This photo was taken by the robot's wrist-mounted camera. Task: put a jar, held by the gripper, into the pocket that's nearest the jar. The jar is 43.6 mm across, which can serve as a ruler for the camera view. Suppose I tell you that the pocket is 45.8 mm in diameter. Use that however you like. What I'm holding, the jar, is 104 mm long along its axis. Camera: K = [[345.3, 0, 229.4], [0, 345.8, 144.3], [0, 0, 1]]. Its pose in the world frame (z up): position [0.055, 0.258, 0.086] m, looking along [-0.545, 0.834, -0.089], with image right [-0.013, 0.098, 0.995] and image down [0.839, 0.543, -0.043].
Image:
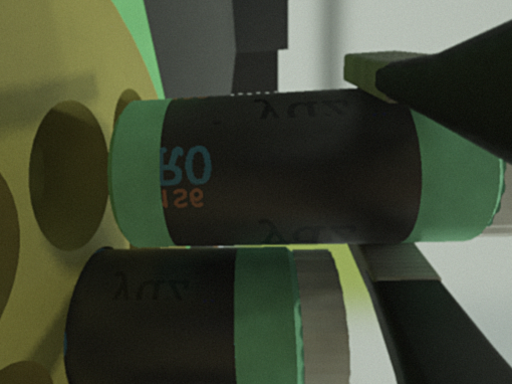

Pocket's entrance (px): (77, 174)
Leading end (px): (136, 172)
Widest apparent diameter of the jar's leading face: 132 px
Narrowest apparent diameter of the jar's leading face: 48 px
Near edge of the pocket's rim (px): (28, 176)
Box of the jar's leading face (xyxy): [107, 107, 156, 239]
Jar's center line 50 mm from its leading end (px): (302, 166)
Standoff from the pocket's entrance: 19 mm
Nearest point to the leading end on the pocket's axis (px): (136, 172)
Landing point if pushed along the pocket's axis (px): (77, 175)

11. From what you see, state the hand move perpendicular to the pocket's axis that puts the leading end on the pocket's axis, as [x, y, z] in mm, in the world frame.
[-0.3, 0.2, 0.0]

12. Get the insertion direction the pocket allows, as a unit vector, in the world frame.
[0.00, 0.00, -1.00]
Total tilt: 0.1°
